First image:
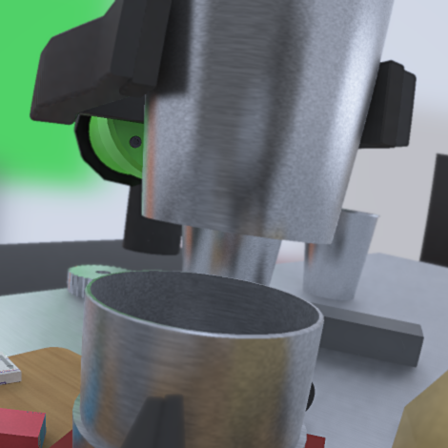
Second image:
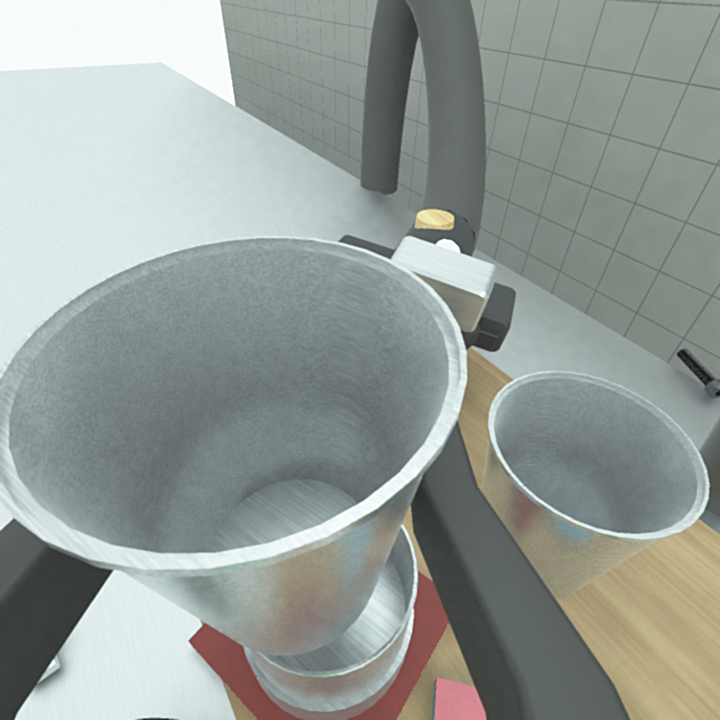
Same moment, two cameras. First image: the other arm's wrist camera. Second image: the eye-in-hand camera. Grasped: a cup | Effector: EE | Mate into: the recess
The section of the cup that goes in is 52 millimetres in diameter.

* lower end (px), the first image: (237, 227)
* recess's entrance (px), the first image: (205, 296)
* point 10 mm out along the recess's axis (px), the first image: (210, 259)
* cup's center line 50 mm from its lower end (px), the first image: (263, 51)
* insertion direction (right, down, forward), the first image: [-0.13, 0.97, 0.20]
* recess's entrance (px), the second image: (325, 564)
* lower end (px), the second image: (293, 554)
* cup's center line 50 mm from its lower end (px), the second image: (270, 458)
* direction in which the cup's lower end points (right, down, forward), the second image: [0.00, 0.73, 0.68]
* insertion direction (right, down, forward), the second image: [-0.02, 0.75, 0.66]
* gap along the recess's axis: 18 mm
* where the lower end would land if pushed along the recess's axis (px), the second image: (298, 579)
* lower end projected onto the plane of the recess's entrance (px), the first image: (227, 292)

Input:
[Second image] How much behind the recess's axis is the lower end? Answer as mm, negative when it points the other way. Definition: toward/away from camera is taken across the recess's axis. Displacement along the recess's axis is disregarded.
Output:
-3

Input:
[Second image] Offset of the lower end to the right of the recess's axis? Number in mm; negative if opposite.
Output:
-9

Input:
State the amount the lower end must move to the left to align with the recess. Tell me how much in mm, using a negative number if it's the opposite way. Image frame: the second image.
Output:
-9

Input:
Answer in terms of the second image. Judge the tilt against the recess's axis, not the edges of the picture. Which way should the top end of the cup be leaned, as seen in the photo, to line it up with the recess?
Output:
Right

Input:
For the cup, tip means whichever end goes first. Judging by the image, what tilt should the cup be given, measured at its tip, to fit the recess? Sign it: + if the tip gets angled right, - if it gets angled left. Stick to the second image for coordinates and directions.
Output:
-2°

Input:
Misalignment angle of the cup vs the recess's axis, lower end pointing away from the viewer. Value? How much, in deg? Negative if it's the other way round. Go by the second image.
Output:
1

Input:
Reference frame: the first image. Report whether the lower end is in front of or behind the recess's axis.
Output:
behind

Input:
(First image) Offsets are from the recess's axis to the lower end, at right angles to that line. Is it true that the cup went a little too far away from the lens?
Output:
Yes

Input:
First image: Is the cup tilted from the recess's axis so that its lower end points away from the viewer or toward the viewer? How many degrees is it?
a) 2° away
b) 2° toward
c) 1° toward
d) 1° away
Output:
b
